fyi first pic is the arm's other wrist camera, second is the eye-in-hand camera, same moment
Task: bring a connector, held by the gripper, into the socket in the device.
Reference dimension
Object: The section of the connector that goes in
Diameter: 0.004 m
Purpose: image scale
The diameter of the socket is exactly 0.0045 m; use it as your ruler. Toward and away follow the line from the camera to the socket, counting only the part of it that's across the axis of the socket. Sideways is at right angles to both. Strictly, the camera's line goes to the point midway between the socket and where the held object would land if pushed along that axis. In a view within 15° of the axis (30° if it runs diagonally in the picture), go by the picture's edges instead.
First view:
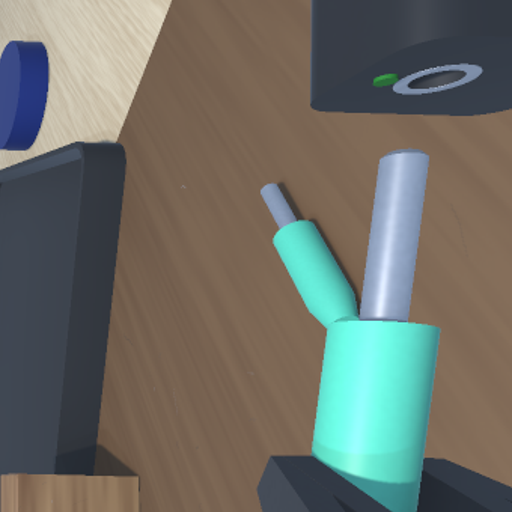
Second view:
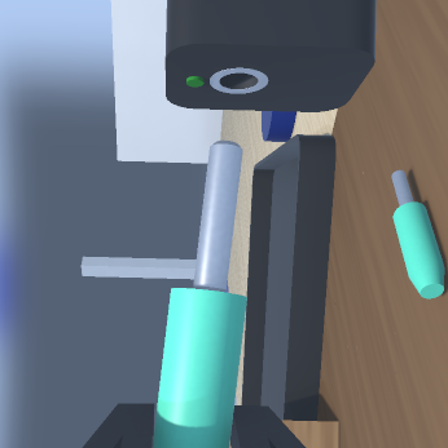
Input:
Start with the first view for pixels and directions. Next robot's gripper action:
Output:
Swing the connector's back end 5.3° right, pivoting on its tip. Shift the connector 2.4 mm right and 1.3 mm toward the camera. Then guide it straight in.

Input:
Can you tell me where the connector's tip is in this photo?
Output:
[404, 153]

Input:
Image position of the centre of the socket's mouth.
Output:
[436, 79]

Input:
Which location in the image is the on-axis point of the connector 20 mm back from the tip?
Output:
[379, 346]

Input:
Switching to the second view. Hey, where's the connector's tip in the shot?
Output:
[226, 144]

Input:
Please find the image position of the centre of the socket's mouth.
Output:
[238, 81]

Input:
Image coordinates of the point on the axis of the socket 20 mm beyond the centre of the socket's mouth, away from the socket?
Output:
[234, 252]

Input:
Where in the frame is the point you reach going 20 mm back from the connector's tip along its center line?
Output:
[207, 309]

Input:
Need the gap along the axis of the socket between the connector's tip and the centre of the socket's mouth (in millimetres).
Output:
6.5

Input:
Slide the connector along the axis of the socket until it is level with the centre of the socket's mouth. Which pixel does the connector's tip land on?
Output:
[228, 90]

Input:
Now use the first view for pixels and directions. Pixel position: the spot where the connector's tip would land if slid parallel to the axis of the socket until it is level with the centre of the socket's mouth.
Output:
[405, 90]

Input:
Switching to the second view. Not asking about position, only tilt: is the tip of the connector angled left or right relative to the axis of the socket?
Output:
Right

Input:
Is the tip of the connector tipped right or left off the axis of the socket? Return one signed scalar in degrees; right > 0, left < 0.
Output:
+5.4
